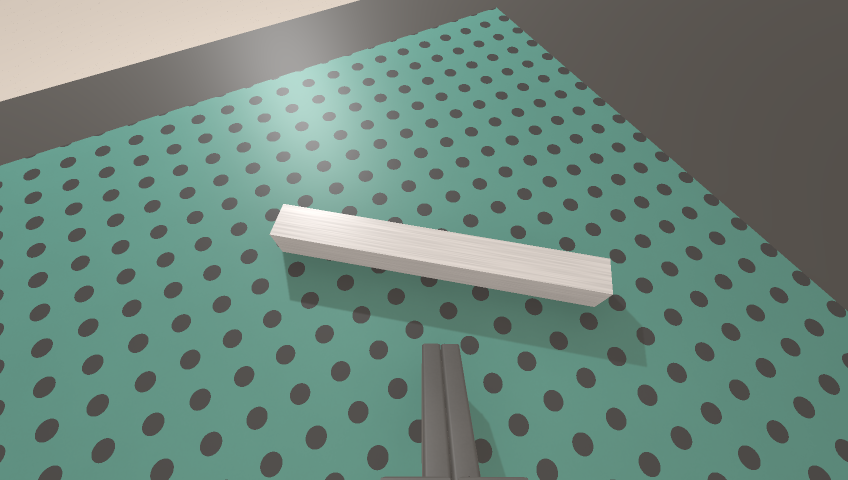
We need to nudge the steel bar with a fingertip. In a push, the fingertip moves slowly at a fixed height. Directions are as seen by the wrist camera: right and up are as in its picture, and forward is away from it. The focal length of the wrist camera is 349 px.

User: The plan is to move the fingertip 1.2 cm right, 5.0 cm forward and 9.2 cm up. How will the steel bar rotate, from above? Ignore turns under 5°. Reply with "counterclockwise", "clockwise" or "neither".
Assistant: counterclockwise
